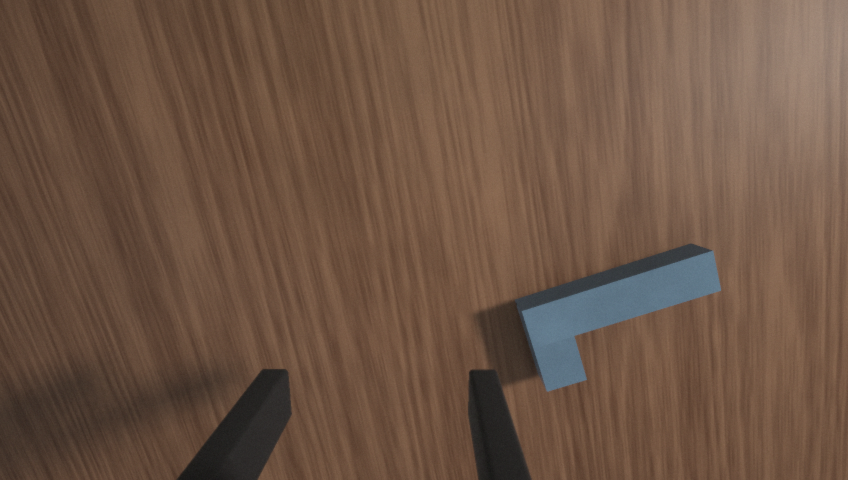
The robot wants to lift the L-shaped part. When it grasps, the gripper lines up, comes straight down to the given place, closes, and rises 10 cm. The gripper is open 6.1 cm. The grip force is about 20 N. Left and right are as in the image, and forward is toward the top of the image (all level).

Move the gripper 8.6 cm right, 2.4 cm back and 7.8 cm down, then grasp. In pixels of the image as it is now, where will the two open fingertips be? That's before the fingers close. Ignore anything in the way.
[497, 349] and [609, 349]

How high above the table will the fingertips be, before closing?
0.9 cm

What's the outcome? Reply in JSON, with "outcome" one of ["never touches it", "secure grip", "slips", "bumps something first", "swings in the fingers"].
{"outcome": "secure grip"}

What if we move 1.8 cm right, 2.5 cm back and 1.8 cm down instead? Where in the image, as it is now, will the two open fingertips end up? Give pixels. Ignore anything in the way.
[354, 423] and [507, 423]

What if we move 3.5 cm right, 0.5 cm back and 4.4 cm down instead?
[400, 345] and [534, 345]

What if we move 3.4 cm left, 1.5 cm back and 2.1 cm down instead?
[227, 395] and [378, 396]

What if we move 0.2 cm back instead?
[290, 397] and [468, 397]

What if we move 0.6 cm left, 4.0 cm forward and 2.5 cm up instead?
[225, 310] and [460, 310]

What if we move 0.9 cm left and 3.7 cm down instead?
[298, 343] and [439, 343]

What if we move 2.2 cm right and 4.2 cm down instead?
[371, 337] and [508, 338]
